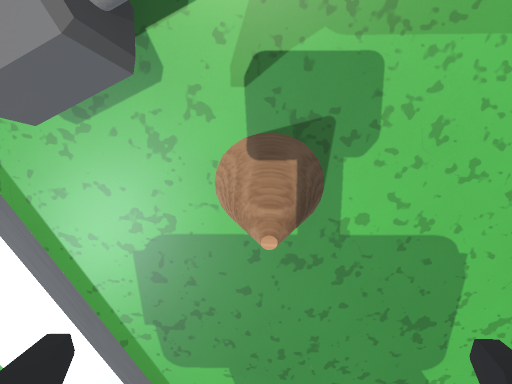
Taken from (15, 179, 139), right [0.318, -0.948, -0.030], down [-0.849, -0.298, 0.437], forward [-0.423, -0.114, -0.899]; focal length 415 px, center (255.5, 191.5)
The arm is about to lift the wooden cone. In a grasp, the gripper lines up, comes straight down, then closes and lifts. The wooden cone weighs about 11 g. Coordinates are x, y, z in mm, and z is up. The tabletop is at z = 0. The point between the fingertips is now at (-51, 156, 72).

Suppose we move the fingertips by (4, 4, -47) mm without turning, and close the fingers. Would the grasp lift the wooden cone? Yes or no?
Yes

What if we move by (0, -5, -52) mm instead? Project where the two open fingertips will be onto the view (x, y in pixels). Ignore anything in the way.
(152, 227) and (415, 229)

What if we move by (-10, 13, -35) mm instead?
(73, 266) and (362, 268)

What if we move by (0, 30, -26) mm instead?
(1, 241) and (327, 243)

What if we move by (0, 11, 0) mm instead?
(23, 329) and (426, 334)
